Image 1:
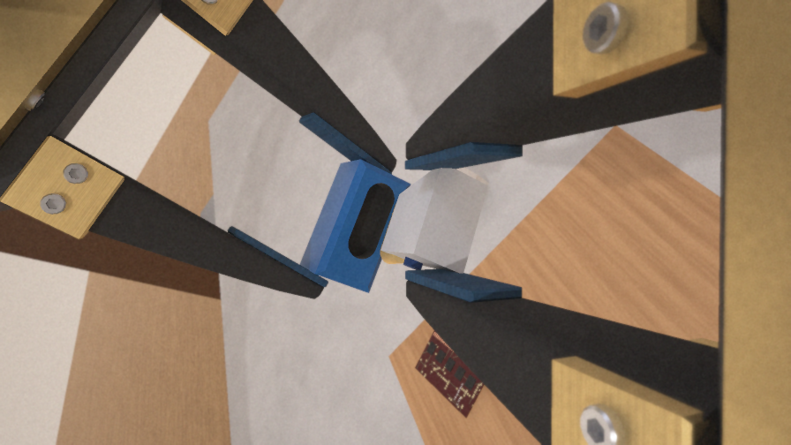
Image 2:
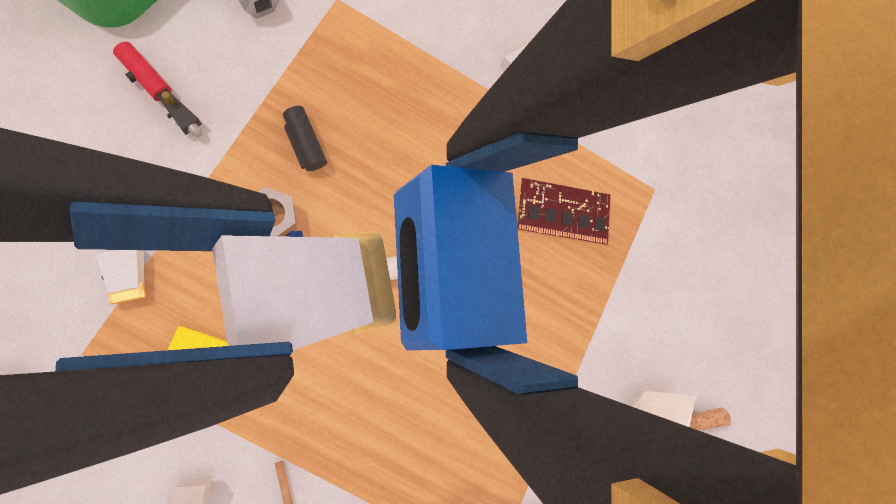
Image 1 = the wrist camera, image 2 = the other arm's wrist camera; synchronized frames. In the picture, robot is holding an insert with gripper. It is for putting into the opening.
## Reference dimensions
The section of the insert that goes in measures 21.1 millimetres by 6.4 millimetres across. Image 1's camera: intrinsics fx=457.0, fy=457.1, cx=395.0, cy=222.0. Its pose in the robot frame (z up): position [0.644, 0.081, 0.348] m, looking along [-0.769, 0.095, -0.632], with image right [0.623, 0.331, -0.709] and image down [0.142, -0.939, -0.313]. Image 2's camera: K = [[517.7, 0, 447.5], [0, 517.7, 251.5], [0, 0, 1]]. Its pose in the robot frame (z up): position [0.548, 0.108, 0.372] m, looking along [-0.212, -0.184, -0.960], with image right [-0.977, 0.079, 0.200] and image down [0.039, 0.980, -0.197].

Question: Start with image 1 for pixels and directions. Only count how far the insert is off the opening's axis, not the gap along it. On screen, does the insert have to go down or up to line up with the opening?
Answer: Up

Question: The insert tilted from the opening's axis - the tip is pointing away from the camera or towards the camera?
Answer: Away

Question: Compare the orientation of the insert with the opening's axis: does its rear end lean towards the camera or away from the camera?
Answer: Towards

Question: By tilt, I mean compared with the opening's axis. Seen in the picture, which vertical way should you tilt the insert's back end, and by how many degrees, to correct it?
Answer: Down, 9°

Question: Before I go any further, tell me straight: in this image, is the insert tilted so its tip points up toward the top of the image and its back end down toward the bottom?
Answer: No

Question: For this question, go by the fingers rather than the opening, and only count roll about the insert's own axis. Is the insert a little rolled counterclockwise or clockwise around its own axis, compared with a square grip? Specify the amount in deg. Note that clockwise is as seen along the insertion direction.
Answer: Clockwise, 23°

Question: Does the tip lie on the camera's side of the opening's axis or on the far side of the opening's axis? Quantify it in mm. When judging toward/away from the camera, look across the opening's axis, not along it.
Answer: Far side, 7.3 mm

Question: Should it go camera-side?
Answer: Yes.
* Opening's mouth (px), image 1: [371, 220]
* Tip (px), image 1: [396, 230]
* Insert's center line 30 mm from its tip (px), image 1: [447, 219]
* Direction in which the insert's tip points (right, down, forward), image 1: [-0.41, 0.11, 0.90]
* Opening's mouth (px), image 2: [409, 273]
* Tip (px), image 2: [384, 277]
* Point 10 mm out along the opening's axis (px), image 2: [363, 273]
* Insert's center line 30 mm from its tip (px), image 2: [239, 301]
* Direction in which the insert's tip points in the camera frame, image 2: [0.84, -0.12, 0.53]
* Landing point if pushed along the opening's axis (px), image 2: [396, 277]
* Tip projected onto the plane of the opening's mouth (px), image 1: [392, 229]
